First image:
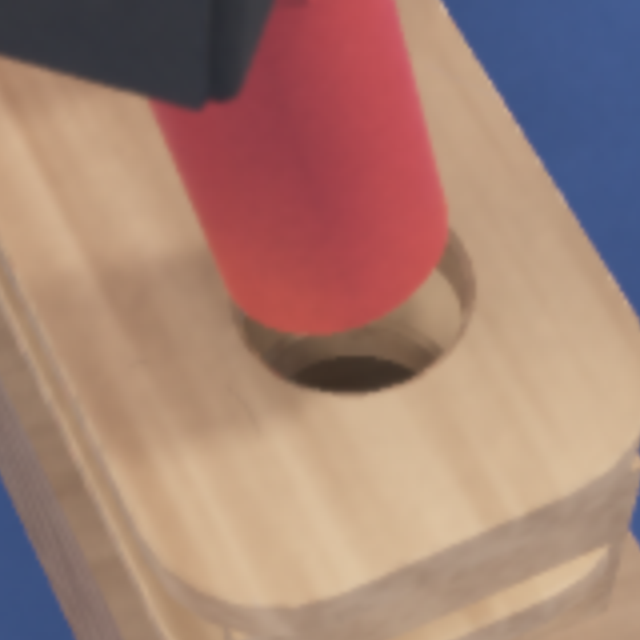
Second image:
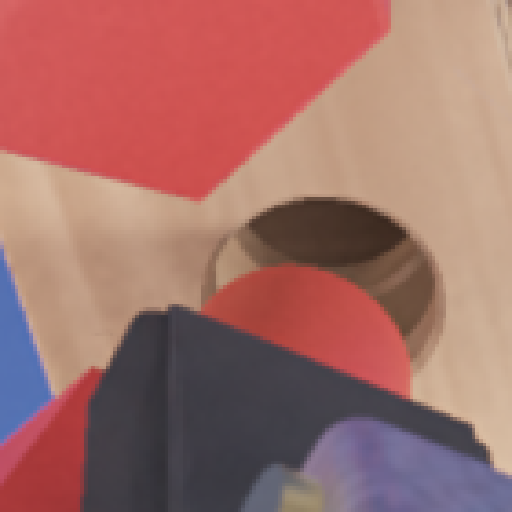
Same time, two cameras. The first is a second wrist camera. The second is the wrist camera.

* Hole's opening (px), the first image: [351, 290]
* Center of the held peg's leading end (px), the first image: [332, 237]
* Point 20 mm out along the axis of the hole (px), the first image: [349, 122]
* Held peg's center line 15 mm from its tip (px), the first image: [283, 93]
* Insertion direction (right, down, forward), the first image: [0.09, 0.36, 0.93]
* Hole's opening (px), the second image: [322, 303]
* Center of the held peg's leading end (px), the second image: [297, 374]
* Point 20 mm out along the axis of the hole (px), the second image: [314, 441]
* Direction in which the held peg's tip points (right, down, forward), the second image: [0.28, -0.26, 0.92]
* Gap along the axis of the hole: 8.9 mm
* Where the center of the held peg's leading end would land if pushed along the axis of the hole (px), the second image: [302, 316]
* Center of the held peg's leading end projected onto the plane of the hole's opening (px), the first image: [334, 306]

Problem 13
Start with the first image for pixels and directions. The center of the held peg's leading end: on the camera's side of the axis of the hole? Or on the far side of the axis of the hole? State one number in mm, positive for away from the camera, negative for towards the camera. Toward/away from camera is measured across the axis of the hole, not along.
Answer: -1.3

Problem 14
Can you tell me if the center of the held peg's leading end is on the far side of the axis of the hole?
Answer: No

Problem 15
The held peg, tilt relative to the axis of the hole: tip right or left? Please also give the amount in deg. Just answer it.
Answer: Right, 11.3 degrees

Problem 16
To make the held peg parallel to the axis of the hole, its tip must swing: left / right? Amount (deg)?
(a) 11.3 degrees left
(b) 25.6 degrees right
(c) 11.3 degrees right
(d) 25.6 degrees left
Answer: a

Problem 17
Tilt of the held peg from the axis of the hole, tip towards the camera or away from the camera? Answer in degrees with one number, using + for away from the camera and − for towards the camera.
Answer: -4.2

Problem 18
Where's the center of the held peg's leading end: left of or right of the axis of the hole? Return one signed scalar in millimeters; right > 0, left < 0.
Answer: -1.4

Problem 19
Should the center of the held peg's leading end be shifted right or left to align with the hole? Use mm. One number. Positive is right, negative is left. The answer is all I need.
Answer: 1.4
